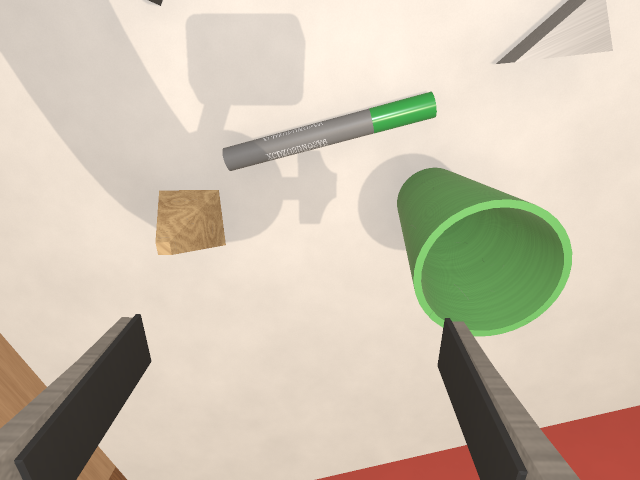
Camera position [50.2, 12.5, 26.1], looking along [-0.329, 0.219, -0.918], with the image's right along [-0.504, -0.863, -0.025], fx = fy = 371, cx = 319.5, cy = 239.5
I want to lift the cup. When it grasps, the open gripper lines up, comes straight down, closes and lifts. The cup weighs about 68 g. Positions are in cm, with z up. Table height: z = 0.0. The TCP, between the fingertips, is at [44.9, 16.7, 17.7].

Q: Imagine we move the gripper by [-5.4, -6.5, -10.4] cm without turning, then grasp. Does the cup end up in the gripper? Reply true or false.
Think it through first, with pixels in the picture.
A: Open fingertips: [387, 240] and [539, 242]
Their height above the table: 7.4 cm
Way in: clear.
The fingers overlap it by 3.7 cm from their tips.
Width at the pads: 6.8 cm
Once gripped, the pads press on it head-on.
Weight: about 68 g
Center of mass: [453, 228], 0.1 cm horizontally from the middle of where it's gripped
The pads can hold that.
Answer: true
